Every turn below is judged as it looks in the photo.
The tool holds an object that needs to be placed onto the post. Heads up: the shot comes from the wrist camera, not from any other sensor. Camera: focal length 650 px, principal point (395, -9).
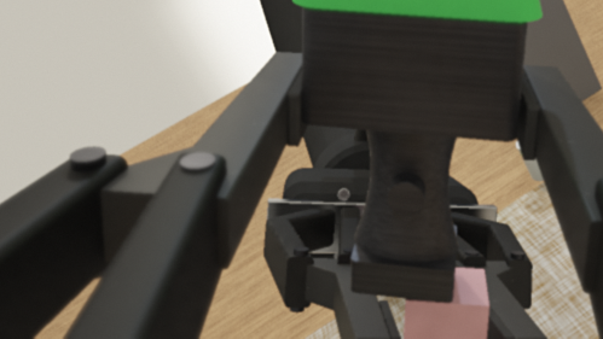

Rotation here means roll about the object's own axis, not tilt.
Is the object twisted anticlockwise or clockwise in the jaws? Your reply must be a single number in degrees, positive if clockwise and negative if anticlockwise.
+4
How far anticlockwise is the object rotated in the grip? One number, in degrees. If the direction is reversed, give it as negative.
-4
